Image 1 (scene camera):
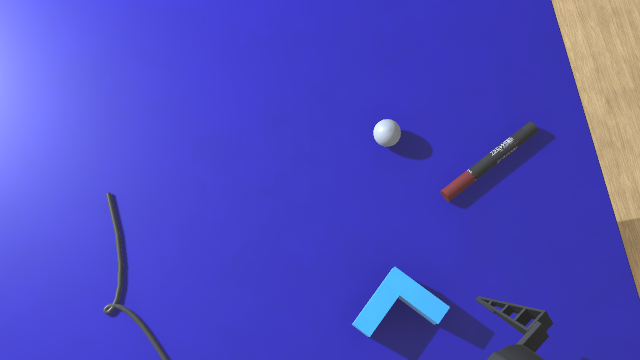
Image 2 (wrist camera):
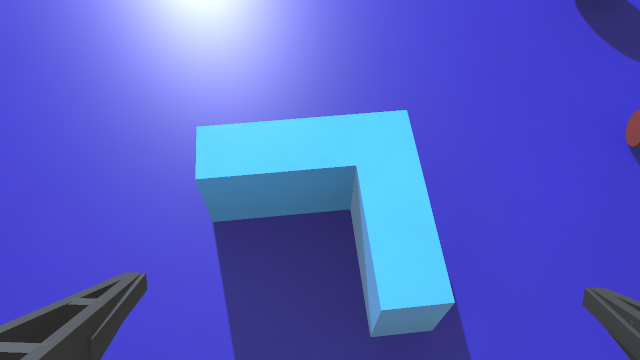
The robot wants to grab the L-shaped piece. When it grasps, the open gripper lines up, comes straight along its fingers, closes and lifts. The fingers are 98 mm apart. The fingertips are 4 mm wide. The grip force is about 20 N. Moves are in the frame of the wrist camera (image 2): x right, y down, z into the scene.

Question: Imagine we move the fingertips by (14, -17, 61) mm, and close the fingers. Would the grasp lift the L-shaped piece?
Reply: Yes.

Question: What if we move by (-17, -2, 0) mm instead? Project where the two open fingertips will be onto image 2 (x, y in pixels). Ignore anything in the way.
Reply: (73, 274) and (508, 288)

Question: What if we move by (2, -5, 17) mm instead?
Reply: (179, 247) and (557, 259)

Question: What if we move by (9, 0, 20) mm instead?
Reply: (206, 266) and (577, 278)

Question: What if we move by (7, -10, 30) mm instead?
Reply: (206, 224) and (550, 235)

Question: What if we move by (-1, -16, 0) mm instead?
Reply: (140, 209) and (576, 223)
